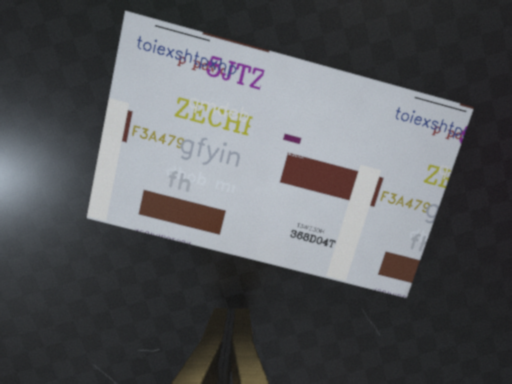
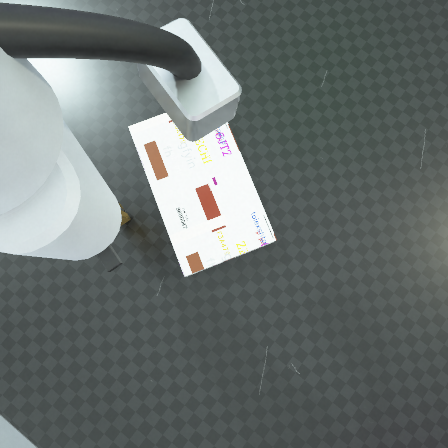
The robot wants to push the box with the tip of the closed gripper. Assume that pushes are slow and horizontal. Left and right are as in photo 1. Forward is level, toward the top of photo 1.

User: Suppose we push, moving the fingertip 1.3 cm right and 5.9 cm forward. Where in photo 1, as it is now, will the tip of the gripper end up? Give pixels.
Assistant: [258, 199]

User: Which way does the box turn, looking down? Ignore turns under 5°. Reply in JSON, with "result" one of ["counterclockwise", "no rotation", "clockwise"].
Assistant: {"result": "no rotation"}

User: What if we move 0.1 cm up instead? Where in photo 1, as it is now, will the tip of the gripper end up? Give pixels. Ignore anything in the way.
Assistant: [231, 322]
